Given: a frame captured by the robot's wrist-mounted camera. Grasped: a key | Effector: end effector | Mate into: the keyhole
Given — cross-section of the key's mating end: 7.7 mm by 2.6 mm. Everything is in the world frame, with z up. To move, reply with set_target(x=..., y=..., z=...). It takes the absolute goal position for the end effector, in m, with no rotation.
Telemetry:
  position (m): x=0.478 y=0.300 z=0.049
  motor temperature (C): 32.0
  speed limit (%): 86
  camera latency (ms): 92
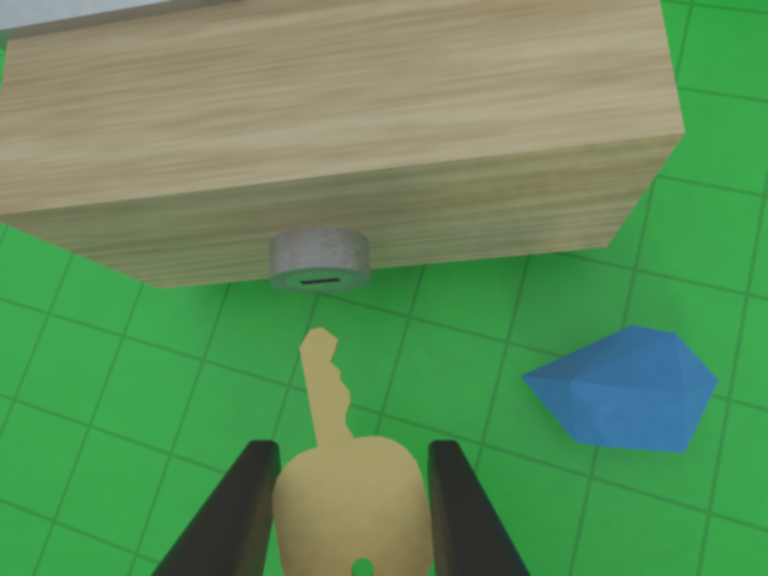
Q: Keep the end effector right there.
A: set_target(x=0.478, y=0.300, z=0.049)
